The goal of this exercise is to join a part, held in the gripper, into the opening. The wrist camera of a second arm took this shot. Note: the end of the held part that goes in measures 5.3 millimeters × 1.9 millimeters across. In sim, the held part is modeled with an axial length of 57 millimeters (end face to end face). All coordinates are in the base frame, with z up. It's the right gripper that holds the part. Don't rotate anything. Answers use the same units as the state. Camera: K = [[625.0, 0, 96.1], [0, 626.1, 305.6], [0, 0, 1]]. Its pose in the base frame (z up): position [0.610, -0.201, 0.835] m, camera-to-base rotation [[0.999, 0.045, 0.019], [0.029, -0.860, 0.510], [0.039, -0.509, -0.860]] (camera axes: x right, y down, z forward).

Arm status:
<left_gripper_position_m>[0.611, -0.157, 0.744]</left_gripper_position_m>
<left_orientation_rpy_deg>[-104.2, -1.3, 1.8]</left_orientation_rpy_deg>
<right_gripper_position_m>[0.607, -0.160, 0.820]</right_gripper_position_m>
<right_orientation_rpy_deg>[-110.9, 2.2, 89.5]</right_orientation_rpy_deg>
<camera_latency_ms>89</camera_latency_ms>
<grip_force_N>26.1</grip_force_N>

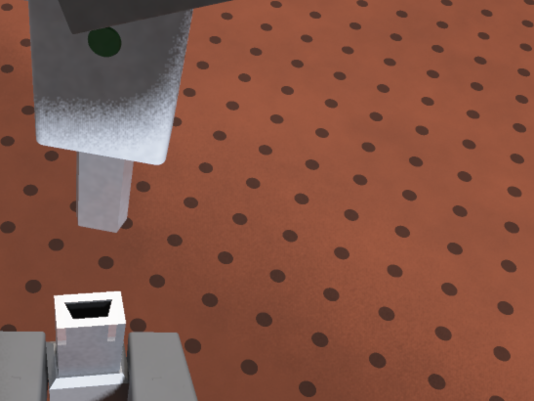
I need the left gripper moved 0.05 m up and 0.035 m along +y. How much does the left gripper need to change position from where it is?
[0.000, 0.035, 0.050]
